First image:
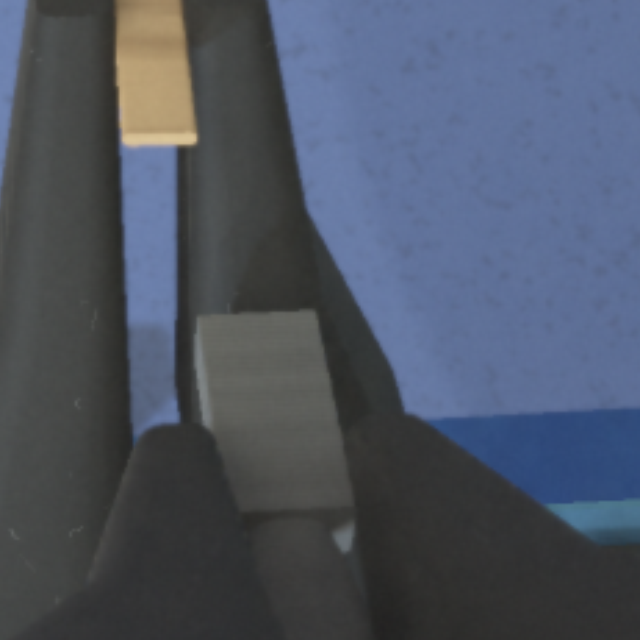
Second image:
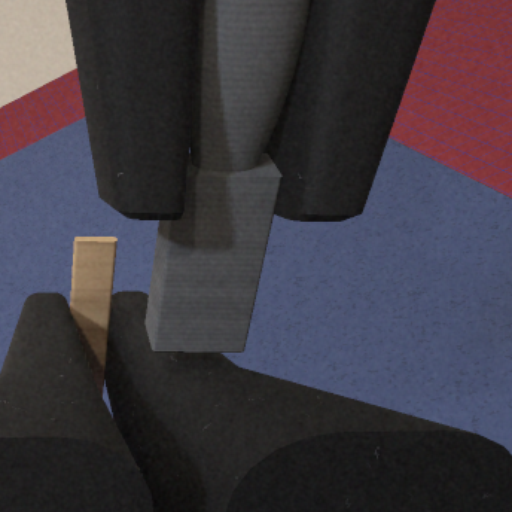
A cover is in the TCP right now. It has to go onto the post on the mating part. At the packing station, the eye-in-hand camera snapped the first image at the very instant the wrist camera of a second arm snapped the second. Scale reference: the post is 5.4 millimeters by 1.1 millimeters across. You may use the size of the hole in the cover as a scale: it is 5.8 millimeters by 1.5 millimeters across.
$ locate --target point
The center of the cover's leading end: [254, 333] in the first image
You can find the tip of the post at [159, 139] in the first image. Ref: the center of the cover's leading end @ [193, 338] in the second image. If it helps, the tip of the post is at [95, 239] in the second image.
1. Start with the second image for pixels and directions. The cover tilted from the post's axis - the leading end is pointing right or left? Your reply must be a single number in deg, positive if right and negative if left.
-0.8

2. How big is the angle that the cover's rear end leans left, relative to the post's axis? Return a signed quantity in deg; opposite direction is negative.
-0.8

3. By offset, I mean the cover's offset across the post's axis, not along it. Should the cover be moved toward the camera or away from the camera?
away from the camera

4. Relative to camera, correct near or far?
Far

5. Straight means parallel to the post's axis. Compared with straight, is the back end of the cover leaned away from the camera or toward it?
Away from the camera

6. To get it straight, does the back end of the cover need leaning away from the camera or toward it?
Toward the camera

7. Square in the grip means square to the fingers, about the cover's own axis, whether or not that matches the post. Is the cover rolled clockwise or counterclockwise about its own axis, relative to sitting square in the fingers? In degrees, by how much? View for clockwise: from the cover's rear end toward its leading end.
0.0°
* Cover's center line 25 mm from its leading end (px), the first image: [296, 584]
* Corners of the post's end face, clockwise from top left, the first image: [123, 133], [197, 132], [196, 144], [122, 145]
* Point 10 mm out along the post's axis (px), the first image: [168, 236]
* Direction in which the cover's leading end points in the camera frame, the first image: [-0.03, -0.74, 0.67]
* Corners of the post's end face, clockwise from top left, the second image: [74, 236], [116, 236], [117, 241], [74, 241]
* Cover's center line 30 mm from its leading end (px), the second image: [241, 64]
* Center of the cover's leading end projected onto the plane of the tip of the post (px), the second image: [192, 341]
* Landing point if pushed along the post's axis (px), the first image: [254, 330]

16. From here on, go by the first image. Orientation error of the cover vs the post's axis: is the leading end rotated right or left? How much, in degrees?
Left, 1.4°

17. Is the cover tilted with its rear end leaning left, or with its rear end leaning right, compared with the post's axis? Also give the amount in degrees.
Right, 1.4°

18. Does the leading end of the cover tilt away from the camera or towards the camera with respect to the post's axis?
Away
